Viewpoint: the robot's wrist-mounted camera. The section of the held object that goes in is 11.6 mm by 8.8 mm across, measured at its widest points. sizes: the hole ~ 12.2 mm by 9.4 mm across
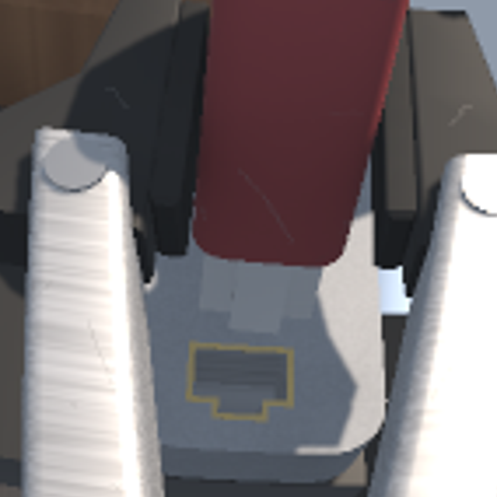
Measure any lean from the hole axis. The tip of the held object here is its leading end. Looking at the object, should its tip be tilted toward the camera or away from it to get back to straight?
away

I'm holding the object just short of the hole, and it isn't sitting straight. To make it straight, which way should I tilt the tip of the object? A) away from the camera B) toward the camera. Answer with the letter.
A
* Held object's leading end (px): [256, 290]
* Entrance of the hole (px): [240, 374]
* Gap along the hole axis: 28.1 mm
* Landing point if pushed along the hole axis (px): [236, 374]
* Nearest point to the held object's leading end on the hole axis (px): [261, 291]
